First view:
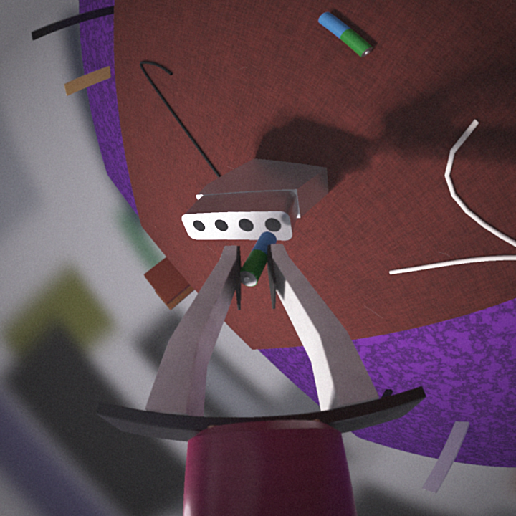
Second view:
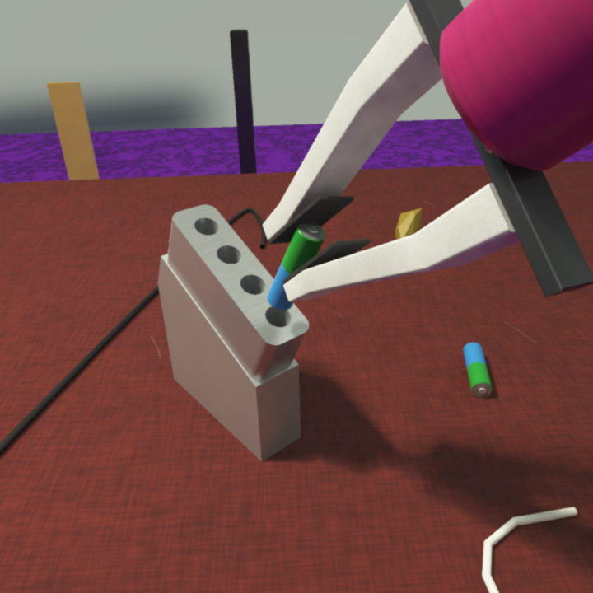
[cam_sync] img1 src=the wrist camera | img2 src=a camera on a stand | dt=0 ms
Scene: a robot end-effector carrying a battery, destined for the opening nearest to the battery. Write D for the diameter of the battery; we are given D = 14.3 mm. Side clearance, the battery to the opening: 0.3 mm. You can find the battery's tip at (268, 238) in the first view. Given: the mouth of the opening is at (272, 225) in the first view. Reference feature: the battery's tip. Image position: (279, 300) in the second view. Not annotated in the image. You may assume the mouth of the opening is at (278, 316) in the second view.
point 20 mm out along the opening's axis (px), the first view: (267, 239)
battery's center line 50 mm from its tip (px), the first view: (247, 278)
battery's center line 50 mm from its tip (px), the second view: (312, 230)
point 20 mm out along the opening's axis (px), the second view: (287, 293)
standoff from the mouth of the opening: 1.5 cm
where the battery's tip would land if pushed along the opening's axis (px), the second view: (273, 317)
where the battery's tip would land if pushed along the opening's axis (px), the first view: (272, 227)

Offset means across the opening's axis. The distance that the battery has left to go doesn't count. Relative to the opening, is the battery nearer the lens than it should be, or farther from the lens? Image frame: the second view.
Nearer

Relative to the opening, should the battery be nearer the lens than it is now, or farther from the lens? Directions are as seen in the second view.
Farther

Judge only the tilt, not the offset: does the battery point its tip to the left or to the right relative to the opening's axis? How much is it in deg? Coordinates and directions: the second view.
left, 3 deg

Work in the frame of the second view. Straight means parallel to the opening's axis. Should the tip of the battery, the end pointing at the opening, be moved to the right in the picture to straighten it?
Yes

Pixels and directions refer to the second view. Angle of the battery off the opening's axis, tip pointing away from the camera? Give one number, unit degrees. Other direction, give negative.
-6

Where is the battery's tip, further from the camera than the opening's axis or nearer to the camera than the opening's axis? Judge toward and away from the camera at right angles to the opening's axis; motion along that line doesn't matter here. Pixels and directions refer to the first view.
further

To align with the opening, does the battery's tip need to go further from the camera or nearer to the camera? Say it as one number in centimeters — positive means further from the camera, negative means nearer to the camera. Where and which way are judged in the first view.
-0.3

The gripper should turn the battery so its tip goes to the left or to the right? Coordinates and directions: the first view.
So the tip goes to the left.
